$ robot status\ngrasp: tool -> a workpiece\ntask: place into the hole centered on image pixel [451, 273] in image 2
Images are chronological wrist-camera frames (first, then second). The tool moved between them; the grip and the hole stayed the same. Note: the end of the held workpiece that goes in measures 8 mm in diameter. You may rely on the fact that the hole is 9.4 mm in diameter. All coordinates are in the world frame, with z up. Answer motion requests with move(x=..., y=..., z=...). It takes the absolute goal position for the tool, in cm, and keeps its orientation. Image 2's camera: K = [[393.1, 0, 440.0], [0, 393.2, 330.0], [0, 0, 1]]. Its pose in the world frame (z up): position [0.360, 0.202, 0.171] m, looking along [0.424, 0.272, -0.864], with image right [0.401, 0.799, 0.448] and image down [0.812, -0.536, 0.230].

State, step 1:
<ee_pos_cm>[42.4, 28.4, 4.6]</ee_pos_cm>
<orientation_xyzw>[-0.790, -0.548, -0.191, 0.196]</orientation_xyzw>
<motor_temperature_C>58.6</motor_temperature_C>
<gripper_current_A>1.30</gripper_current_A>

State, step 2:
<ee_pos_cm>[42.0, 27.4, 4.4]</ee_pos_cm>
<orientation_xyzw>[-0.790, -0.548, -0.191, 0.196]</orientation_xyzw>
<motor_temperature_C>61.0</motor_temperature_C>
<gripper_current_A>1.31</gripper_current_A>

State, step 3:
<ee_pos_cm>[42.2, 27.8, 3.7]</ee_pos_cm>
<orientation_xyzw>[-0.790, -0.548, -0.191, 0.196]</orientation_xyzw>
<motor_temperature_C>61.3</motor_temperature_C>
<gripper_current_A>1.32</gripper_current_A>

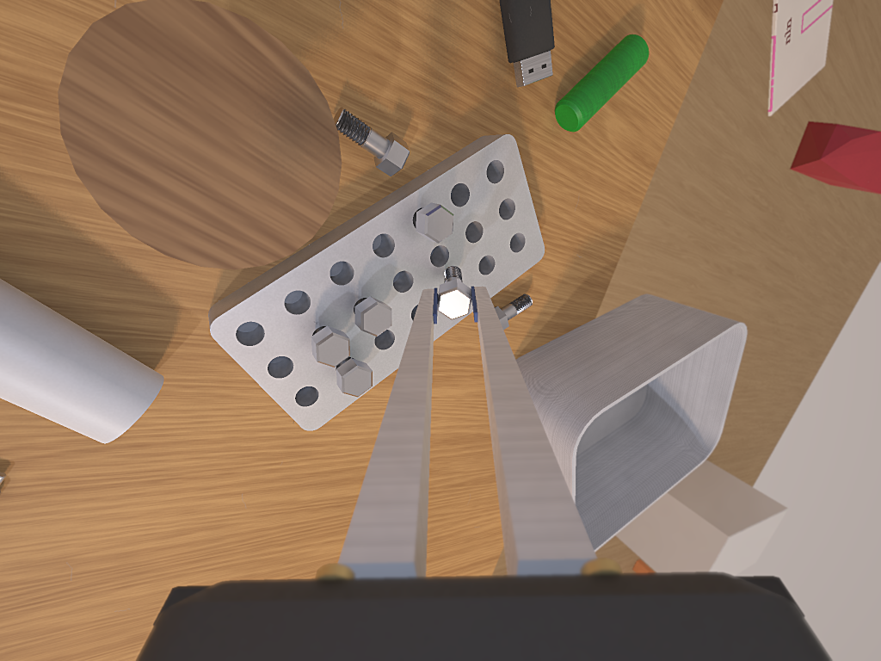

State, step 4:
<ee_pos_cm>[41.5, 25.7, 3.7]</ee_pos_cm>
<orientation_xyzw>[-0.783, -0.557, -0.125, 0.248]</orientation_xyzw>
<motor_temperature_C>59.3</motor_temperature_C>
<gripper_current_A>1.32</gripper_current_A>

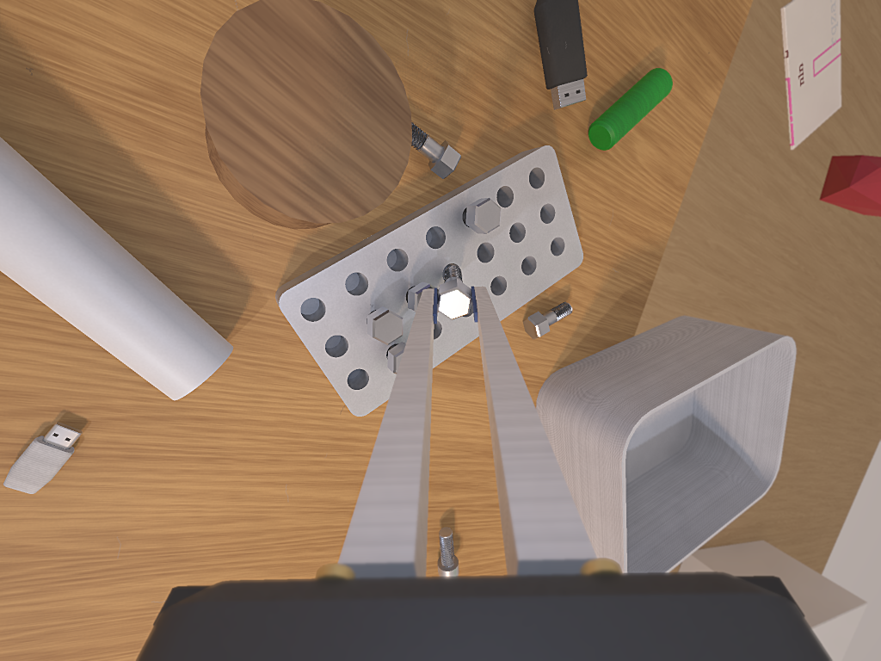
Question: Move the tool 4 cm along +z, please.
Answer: move(x=41.5, y=25.7, z=7.7)
